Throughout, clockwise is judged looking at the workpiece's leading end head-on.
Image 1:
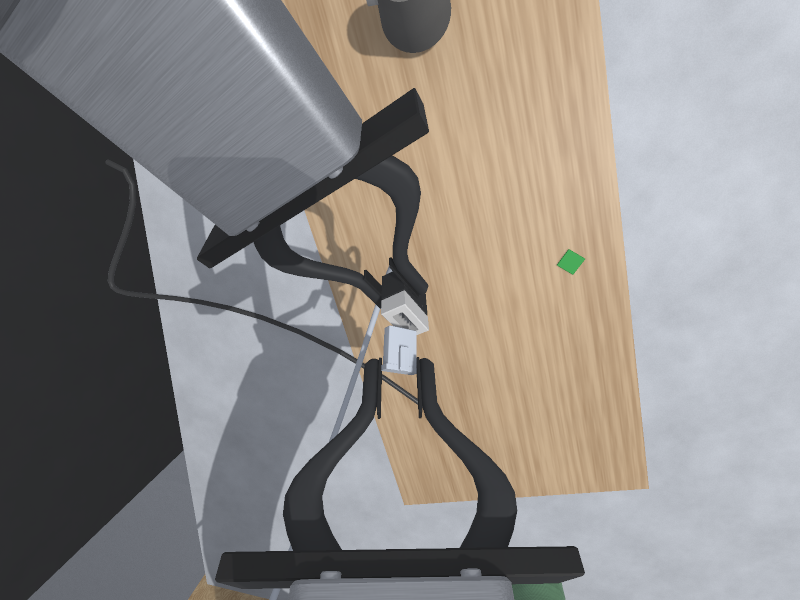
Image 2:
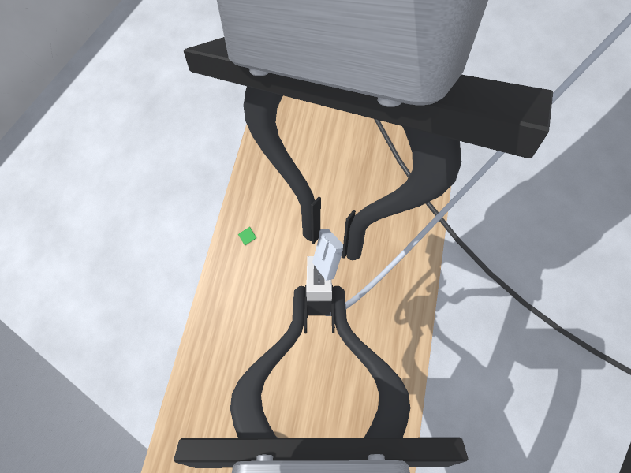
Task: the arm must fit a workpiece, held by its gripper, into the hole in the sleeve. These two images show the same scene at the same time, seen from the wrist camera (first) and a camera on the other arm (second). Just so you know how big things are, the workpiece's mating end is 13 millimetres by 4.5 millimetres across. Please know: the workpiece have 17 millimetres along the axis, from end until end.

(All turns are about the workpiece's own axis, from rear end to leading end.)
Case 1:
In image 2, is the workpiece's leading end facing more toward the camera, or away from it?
Away
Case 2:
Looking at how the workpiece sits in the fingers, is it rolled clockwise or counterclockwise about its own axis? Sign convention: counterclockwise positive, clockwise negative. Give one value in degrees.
30.9
